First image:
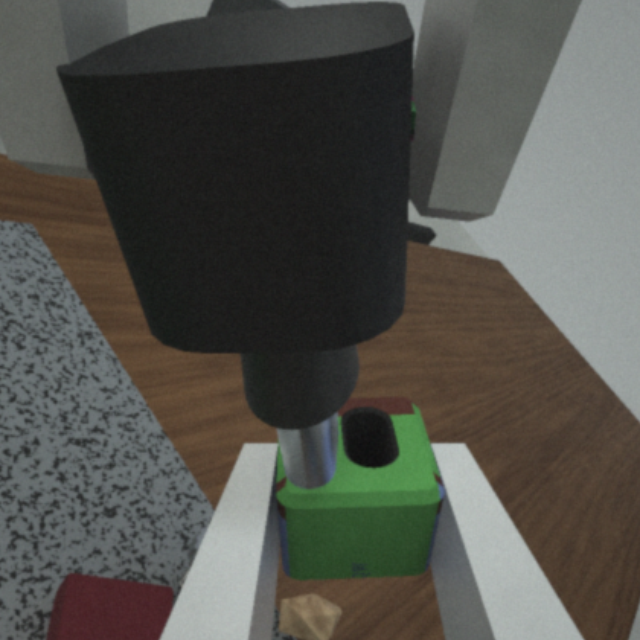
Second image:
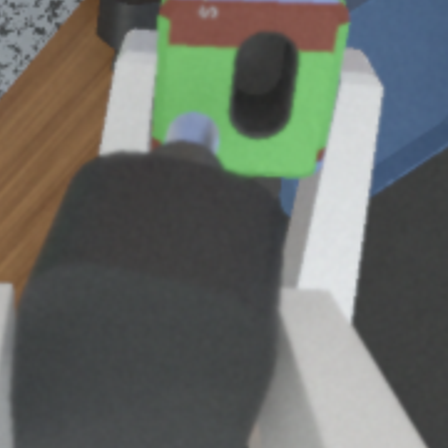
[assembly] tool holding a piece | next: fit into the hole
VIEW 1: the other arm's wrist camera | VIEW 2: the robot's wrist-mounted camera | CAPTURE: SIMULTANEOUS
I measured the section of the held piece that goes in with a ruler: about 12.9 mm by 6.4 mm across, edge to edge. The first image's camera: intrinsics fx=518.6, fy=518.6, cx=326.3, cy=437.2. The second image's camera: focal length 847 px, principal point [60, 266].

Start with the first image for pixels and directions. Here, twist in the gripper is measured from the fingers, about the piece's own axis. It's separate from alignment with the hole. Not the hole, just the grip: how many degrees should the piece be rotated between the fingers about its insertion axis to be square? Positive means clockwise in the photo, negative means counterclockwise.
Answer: -6°
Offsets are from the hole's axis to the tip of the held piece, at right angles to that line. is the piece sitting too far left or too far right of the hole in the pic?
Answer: too far left
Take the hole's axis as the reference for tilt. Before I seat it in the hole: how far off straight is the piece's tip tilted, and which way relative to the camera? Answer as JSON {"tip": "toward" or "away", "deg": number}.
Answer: {"tip": "away", "deg": 5}
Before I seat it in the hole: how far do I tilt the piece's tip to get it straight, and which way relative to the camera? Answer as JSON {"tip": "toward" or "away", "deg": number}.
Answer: {"tip": "toward", "deg": 5}
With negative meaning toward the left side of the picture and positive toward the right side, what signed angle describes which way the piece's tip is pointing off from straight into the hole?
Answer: +4°
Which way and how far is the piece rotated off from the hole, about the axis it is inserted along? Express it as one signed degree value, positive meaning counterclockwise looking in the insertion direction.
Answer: -7°
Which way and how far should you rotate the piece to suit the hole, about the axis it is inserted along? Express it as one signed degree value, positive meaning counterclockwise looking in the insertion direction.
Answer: +7°
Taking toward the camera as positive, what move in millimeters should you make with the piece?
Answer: -8.8 mm
